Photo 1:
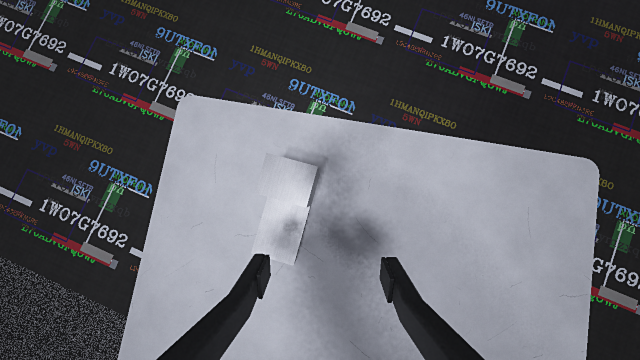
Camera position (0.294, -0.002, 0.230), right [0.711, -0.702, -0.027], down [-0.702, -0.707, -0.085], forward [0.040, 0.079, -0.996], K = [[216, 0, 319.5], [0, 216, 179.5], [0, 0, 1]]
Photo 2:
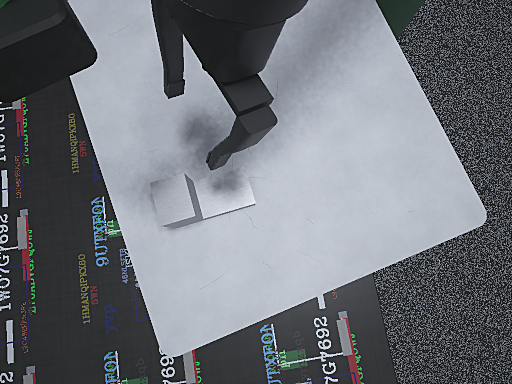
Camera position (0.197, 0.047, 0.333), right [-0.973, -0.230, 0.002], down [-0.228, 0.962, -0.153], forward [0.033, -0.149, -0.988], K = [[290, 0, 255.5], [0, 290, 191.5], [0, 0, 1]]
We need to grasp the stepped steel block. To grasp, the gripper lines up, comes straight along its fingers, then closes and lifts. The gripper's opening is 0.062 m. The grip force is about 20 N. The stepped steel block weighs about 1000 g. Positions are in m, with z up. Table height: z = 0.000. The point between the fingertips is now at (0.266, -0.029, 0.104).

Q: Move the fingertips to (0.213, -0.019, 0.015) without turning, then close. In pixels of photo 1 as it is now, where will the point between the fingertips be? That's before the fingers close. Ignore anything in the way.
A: (279, 269)

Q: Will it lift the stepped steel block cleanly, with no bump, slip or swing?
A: No
